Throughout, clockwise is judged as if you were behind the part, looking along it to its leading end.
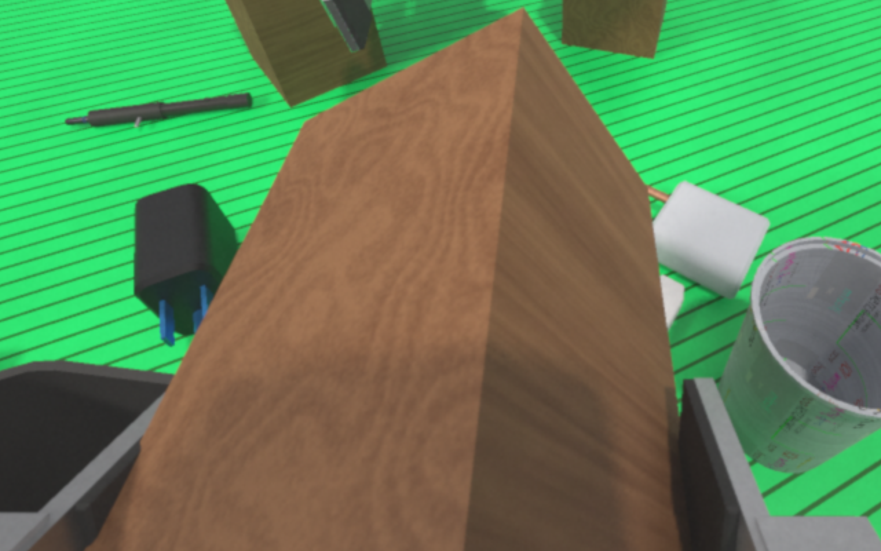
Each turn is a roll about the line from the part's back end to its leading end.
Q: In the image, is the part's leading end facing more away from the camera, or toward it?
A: away
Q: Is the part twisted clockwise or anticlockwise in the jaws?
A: anticlockwise
